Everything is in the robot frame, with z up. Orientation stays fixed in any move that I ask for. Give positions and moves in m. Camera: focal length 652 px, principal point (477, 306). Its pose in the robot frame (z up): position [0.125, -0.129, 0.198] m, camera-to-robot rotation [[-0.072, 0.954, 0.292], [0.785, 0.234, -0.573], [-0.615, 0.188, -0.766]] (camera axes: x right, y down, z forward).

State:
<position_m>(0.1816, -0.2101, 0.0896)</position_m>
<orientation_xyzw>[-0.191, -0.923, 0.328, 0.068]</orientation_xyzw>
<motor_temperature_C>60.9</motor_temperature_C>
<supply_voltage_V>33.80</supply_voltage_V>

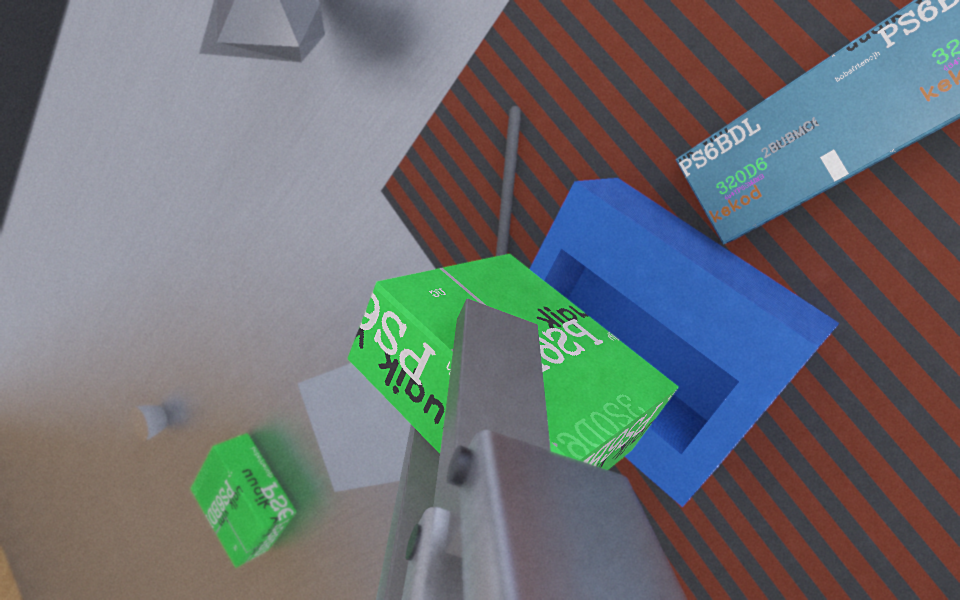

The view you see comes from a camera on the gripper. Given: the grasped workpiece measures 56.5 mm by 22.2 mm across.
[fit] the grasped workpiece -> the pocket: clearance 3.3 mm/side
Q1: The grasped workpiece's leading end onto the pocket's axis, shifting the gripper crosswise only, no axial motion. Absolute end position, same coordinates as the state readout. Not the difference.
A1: (0.1873, -0.2073, 0.0896)
